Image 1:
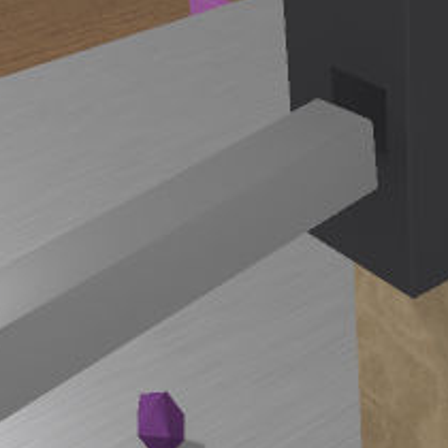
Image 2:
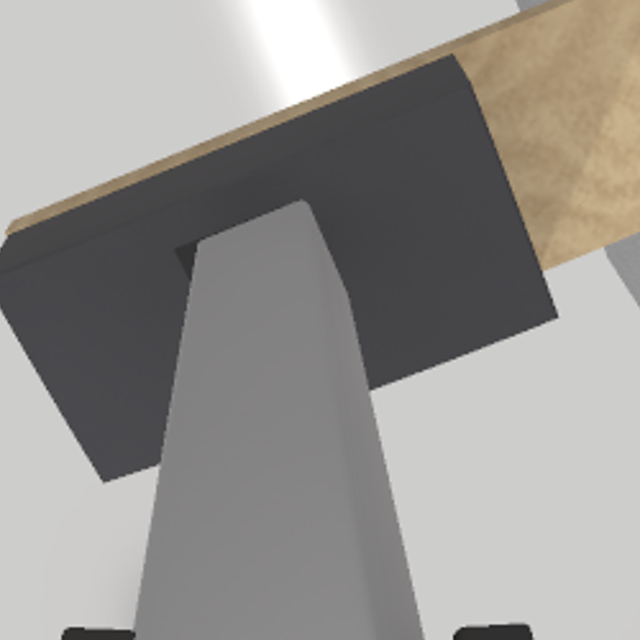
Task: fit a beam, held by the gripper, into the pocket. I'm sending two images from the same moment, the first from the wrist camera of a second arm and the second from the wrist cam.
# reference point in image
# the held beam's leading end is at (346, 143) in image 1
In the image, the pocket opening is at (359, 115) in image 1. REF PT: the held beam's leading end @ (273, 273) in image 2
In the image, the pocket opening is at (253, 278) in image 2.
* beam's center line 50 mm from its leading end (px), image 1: (190, 233)
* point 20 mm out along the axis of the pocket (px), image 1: (296, 140)
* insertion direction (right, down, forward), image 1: [0.80, -0.32, 0.50]
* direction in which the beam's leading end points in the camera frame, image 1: [0.75, -0.40, 0.53]
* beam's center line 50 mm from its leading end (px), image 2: (278, 402)
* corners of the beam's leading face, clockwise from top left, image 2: (194, 243), (305, 197), (351, 302), (242, 345)
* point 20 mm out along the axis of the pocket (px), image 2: (249, 331)
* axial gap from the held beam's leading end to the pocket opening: 6.4 mm
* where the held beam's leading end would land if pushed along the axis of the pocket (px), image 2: (273, 257)
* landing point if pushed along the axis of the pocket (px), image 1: (365, 135)

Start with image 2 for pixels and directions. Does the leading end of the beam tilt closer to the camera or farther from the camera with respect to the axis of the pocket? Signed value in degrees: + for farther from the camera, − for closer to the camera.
+6

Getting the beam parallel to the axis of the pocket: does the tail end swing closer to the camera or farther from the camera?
farther

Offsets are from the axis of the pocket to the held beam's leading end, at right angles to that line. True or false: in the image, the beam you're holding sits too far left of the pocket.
False

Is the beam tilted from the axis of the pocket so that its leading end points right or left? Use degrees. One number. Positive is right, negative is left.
-1

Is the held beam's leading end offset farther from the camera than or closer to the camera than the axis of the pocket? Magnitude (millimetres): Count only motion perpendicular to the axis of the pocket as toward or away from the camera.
closer, 4.1 mm

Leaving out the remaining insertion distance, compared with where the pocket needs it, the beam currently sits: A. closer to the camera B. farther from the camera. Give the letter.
A

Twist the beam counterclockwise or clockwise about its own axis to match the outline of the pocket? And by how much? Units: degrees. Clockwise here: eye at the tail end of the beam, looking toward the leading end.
counterclockwise, 1 deg

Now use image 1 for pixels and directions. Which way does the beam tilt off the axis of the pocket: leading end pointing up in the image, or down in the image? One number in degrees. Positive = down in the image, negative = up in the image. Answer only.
-6

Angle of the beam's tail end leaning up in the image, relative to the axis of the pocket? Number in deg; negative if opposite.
-6
